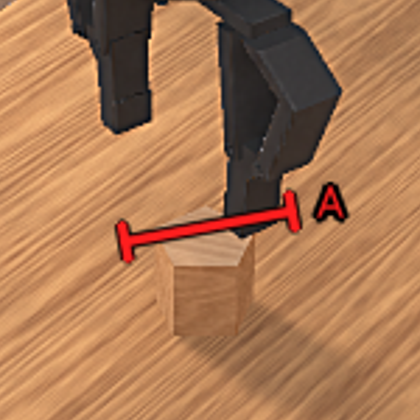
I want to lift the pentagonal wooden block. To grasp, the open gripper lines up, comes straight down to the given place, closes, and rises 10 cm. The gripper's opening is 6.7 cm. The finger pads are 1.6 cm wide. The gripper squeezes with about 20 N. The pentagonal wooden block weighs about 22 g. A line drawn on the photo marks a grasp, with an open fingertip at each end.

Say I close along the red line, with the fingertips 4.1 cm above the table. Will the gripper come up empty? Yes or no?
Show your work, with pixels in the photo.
Open fingertips: (125, 241) and (291, 211)
Way in: clear.
Between the pads: nothing. They close 0.5 cm short of it.
Answer: Yes
